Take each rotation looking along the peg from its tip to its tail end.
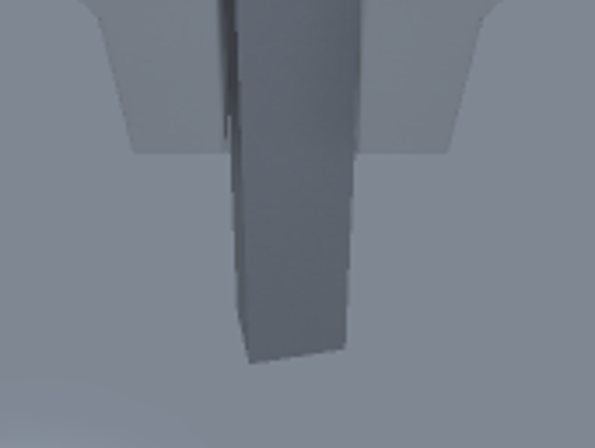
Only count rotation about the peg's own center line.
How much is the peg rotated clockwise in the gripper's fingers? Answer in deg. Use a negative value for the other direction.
+12

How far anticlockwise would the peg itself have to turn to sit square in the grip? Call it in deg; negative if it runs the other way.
+12
